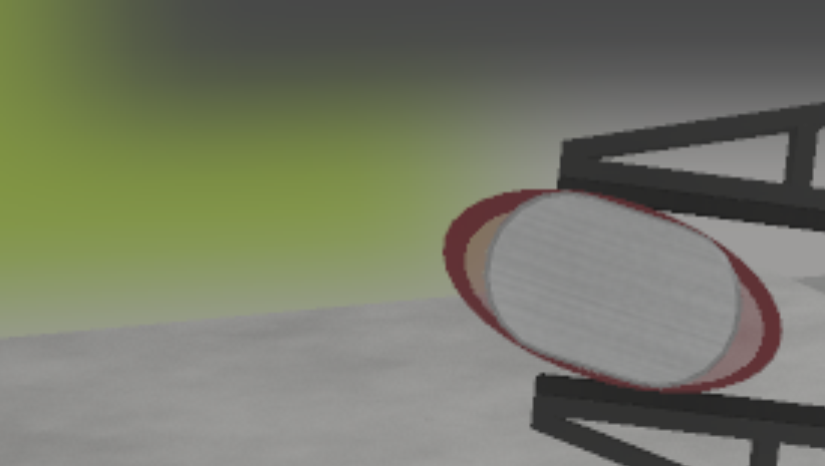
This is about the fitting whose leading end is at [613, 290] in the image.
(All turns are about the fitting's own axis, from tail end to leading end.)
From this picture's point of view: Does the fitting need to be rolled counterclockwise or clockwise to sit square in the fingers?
Counterclockwise
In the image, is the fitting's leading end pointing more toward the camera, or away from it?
Toward
